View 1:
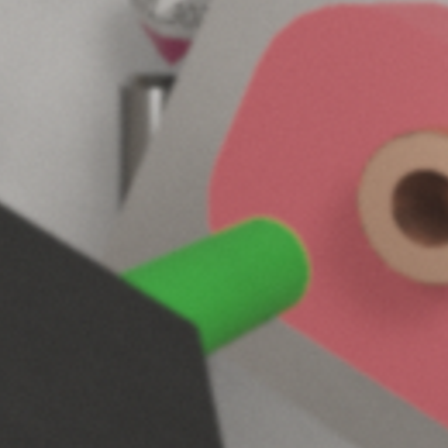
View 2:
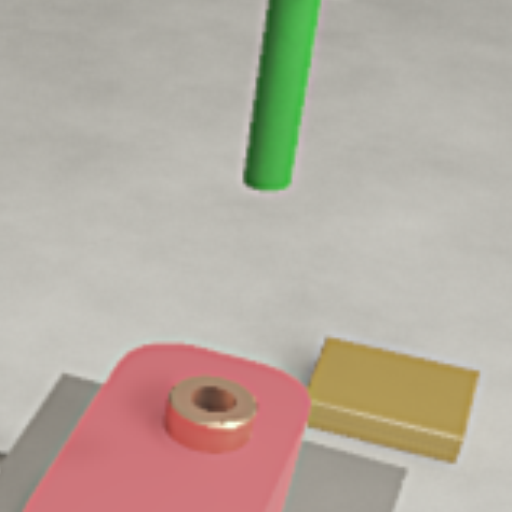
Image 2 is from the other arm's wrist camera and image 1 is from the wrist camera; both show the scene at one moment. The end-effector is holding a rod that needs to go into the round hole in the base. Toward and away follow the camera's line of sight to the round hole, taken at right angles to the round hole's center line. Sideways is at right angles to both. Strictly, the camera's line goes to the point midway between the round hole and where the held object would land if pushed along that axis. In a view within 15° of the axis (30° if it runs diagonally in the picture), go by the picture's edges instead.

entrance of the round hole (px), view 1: (428, 208)
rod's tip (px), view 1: (266, 265)
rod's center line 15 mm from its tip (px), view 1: (181, 306)
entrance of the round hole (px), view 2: (213, 399)
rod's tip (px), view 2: (266, 181)
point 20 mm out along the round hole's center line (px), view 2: (234, 308)
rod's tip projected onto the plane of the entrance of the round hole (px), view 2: (216, 396)
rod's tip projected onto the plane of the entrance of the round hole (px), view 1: (420, 200)
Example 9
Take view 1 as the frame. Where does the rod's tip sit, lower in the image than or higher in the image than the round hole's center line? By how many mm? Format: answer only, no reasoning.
higher, 1 mm
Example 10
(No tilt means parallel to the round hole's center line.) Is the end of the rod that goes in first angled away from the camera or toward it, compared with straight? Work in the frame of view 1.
toward
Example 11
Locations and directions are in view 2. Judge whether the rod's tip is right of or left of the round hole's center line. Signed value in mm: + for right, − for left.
0
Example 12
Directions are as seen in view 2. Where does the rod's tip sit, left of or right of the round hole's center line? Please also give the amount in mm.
0 mm
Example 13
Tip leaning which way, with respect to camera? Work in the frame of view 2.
Toward the camera.
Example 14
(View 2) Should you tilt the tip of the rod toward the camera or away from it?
away
